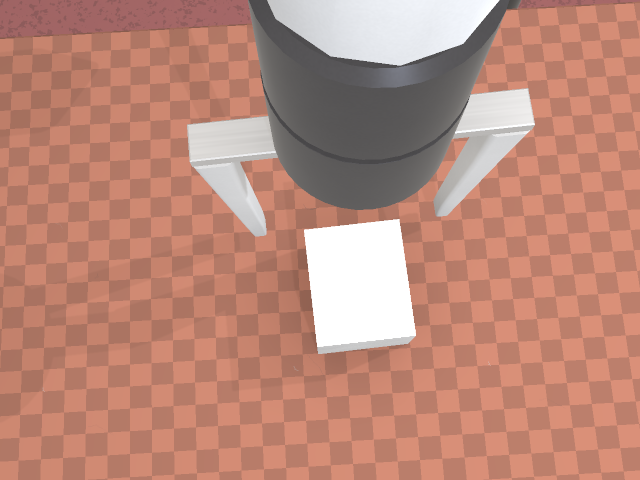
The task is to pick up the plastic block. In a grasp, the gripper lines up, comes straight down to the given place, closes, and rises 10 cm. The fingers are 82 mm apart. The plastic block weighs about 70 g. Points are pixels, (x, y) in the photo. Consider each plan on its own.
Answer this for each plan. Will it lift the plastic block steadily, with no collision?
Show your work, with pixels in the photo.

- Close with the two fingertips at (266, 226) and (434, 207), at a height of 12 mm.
Way in: clear.
Between the pads: nothing. They close 5 mm to the side of it.
Answer: No

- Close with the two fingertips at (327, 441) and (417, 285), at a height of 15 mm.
Way in: clear.
The fingers overlap it by 19 mm from their tips.
They only catch its edge, so the first finger pushes it aside.
Answer: No

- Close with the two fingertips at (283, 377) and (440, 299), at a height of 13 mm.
Way in: clear.
The fingers overlap it by 21 mm from their tips.
They meet a corner or a slope.
That's too steep for friction to hold.
Answer: No
